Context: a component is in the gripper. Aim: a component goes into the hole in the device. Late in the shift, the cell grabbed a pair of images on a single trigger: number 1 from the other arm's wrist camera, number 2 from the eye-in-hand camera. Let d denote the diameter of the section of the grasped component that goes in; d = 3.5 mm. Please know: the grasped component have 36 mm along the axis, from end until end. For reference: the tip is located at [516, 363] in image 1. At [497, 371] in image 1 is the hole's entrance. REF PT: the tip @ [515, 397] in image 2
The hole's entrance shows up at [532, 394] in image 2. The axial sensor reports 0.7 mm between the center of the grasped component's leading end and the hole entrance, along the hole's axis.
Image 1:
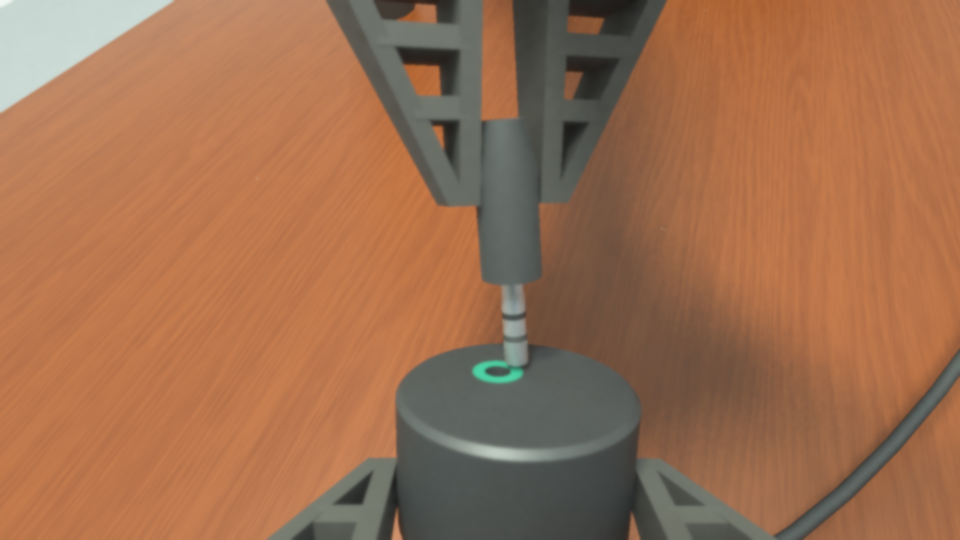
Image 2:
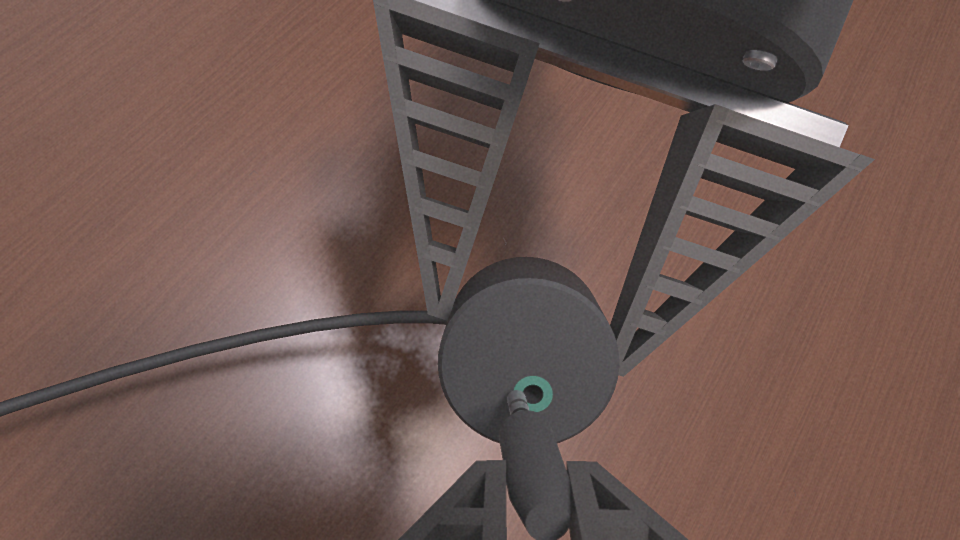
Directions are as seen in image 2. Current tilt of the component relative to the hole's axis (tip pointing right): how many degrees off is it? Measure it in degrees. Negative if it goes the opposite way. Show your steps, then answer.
Tip at [515, 397]
30 mm back along its center line: [540, 493]
If it were straight, that would be at [519, 494]
The difference has a component of 21.0 px right
At about 7.27 px/mm, that's 21.0 / 7.27 = 2.9 mm
Its tail end leans asin(2.9 / 30) = 6° that way, so its tip points left
=> -6
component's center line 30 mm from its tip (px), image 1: [505, 164]
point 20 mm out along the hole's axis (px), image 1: [501, 240]
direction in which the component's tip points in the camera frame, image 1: [0.07, 0.96, 0.28]
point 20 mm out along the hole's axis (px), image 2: [538, 450]
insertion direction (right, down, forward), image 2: [0.04, -0.23, 0.97]
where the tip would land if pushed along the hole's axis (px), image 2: [515, 395]
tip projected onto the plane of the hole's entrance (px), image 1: [516, 368]
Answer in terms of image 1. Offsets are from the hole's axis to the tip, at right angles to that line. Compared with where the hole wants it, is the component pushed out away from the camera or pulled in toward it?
Pushed out
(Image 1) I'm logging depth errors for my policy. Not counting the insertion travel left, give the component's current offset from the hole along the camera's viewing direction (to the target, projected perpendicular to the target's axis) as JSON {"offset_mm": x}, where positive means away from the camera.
{"offset_mm": 1.5}
